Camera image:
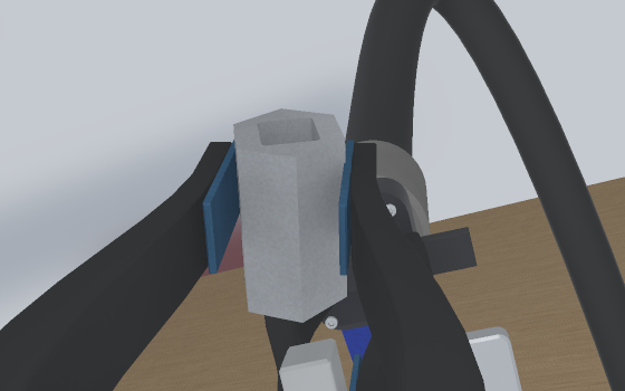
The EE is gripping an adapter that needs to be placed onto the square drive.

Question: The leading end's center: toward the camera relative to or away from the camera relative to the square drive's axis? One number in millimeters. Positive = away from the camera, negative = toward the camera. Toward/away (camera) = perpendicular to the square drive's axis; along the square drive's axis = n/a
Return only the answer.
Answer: 3

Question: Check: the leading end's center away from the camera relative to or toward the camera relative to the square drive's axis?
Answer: away

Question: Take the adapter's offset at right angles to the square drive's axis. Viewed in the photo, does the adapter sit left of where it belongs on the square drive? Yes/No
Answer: No

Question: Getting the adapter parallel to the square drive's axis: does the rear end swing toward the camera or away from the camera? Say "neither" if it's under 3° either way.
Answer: away

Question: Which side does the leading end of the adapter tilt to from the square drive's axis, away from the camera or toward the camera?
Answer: away

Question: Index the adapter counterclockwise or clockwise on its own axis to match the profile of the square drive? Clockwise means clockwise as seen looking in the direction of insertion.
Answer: clockwise
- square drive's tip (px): (307, 352)
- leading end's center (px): (294, 287)
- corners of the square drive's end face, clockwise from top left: (289, 346), (331, 338), (326, 358), (281, 367)
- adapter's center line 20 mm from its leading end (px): (291, 217)
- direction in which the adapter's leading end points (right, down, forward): [0.00, 0.94, 0.34]
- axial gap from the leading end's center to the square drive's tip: 16 mm
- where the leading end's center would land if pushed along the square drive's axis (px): (309, 347)
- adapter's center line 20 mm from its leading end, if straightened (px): (276, 210)
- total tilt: 22°
